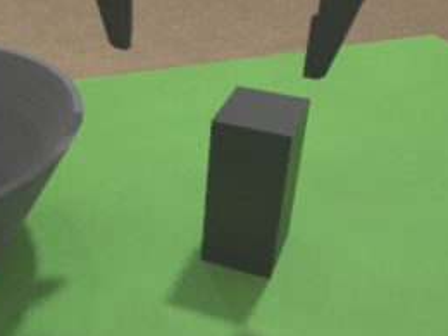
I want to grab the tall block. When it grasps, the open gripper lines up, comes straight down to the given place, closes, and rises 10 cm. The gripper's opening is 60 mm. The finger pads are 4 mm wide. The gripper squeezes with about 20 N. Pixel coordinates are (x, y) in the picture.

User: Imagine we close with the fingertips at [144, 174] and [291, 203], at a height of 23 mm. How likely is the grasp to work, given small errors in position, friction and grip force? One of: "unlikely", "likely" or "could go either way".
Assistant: could go either way
